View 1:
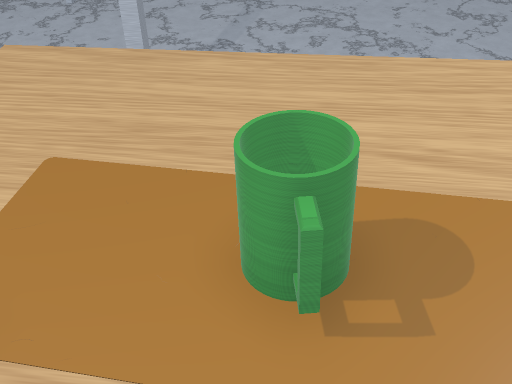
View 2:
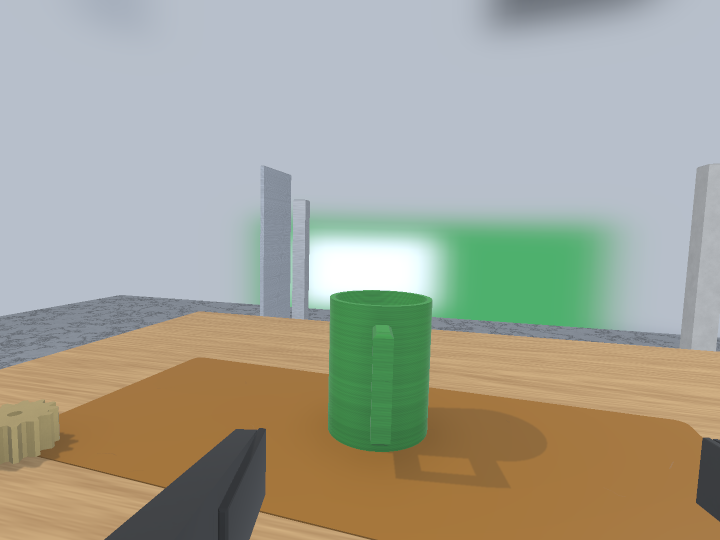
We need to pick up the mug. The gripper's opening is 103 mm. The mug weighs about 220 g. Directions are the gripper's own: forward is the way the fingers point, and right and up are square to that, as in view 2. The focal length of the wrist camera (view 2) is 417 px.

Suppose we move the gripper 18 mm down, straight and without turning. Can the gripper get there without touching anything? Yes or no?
Yes
